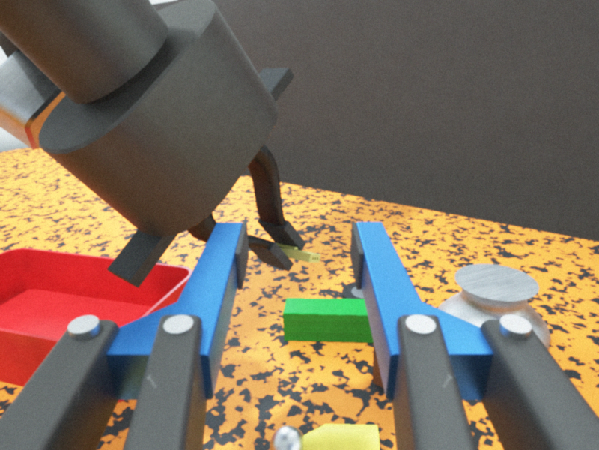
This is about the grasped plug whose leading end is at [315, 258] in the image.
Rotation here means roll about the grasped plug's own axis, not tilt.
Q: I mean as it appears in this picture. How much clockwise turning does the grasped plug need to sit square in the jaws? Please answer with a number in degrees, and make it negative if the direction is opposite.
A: 31

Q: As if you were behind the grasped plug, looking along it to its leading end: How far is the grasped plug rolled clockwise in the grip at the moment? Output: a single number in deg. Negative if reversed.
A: 31

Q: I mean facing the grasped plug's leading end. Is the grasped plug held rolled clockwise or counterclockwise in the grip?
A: counterclockwise
